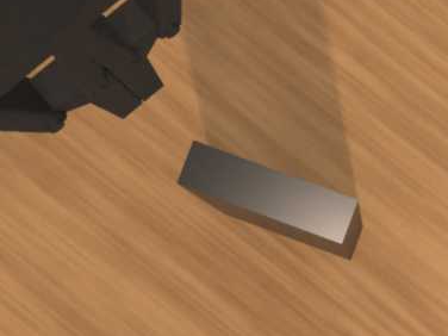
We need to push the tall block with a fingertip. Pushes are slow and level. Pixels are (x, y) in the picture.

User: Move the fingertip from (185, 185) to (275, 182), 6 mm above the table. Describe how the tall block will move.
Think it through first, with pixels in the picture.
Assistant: In the picture, it goes mostly right.
The center of mass is at (282, 208). Projected to the push's height, it's at (292, 219).
The push's line passes above the center of mass.
Pushing right, above the center of mass, turns it clockwise.
Answer: It slides, and turns clockwise by about 40° (seen from above).
